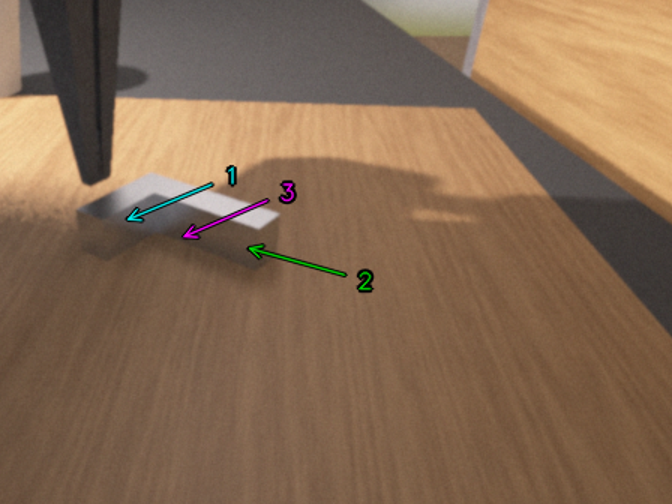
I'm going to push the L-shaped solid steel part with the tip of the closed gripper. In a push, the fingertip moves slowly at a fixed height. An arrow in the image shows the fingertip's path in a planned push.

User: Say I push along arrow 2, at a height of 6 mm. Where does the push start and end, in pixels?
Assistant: From (344, 275) to (249, 248)

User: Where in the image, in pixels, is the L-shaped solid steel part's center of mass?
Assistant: (174, 219)

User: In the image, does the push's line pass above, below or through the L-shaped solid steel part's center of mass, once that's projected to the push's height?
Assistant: Through it

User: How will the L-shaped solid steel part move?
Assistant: It slides along with almost no turn.
